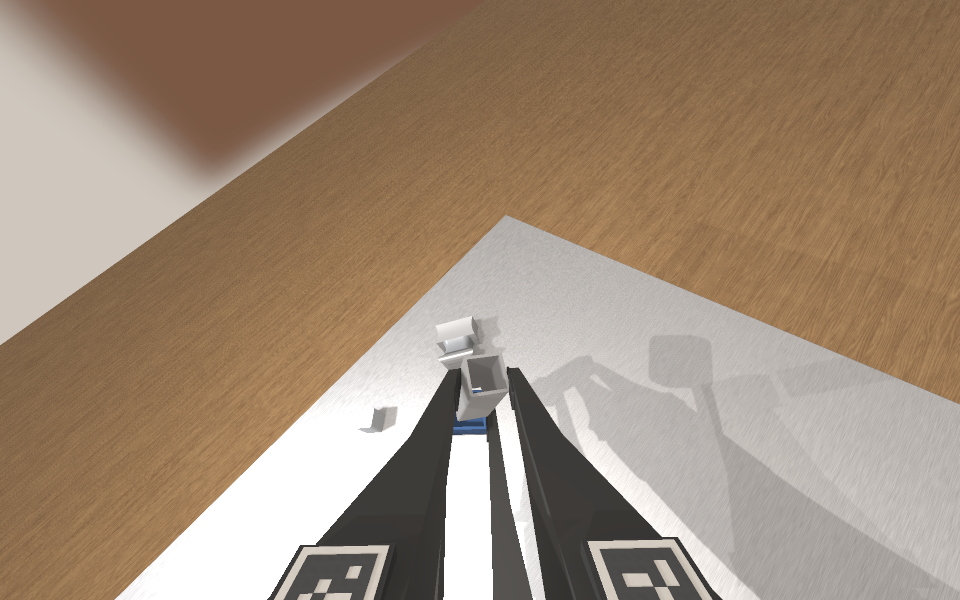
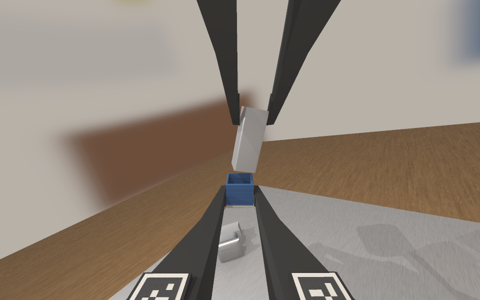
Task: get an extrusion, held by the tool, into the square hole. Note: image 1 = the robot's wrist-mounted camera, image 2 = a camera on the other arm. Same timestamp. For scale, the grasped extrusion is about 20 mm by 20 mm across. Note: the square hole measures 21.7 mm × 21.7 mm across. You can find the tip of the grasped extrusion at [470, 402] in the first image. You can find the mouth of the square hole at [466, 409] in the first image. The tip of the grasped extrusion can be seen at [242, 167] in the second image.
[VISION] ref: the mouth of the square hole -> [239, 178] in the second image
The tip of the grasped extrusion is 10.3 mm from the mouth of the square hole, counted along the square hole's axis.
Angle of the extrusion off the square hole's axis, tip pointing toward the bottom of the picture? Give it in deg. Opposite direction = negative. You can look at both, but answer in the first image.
0.5

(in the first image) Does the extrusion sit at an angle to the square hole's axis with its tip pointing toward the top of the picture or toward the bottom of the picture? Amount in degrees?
0.5 degrees down

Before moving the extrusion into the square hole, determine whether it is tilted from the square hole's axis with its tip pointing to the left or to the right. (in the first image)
Left

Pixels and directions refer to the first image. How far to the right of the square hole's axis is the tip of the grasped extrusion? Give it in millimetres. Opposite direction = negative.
2.9

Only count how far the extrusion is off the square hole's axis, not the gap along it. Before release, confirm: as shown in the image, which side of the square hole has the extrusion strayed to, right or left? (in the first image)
Right

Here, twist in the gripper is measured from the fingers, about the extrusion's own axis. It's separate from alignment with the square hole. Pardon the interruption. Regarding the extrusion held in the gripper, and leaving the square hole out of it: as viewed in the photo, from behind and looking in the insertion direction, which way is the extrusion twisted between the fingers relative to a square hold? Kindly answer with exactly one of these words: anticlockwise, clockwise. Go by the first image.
anticlockwise

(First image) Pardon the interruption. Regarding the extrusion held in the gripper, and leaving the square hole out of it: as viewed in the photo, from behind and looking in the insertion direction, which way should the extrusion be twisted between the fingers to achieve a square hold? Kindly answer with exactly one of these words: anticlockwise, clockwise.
clockwise

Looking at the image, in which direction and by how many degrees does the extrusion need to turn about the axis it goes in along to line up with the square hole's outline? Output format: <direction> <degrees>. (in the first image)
clockwise 10.2

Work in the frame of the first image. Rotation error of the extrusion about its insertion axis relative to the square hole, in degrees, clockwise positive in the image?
-10.2
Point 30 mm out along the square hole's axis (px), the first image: [463, 397]
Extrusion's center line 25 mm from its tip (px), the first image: [476, 391]
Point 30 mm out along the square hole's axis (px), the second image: [239, 147]
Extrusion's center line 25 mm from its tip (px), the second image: [248, 142]
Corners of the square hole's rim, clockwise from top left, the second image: [229, 173], [250, 173], [252, 183], [227, 183]
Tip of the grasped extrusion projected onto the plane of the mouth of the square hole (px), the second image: [242, 177]
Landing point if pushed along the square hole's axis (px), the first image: [471, 406]

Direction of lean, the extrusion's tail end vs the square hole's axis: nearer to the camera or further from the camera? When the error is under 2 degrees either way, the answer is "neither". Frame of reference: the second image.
neither
